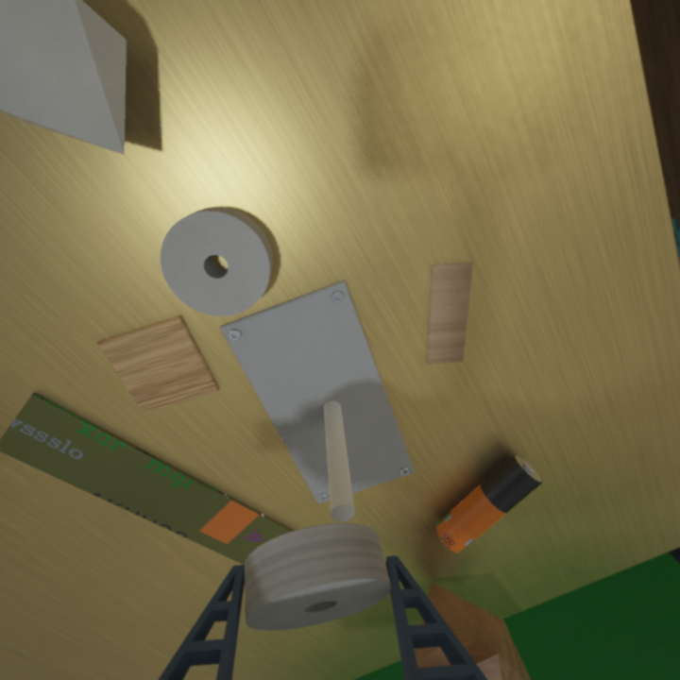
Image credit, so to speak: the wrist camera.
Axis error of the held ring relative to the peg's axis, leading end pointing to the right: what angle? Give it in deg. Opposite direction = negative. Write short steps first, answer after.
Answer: Leading end at [313, 552]
10 mm back along its center line: [318, 587]
If it were straight, that would be at [313, 583]
The difference has a component of 4.0 px to the right
At about 3.31 px/mm, that's 4.0 / 3.31 = 1.2 mm
Its tail end leans asin(1.2 / 10) = 7° that way, so its leading end points to the left
Final answer: -7

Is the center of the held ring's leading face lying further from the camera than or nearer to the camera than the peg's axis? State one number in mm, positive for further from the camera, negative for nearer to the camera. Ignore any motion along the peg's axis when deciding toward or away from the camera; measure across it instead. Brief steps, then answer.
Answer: Leading end at [313, 552], peg at [342, 513]
Gap along the axis ≈ 19.3 mm
Pushed straight on, it lands at [312, 503]
Its miss has a component of 11.7 px nearer to the camera
Scale that way ≈ 1.88 px/mm
Offset = 11.7 / 1.88 = 6.2 mm
Final answer: -6.2

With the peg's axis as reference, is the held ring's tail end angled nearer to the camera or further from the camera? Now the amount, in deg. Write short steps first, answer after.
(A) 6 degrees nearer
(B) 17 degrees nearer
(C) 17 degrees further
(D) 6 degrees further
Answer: Leading end at [313, 552]
10 mm back along its center line: [318, 587]
If it were straight, that would be at [313, 583]
The difference has a component of 6.0 px further from the camera
At about 2.04 px/mm, that's 6.0 / 2.04 = 2.9 mm
Its tail end leans asin(2.9 / 10) = 17° that way, so its leading end points nearer to the camera
Final answer: C
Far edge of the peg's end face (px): [343, 521]
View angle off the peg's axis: 50 degrees
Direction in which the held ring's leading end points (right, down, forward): [-0.20, -0.67, 0.72]
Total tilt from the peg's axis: 18 degrees
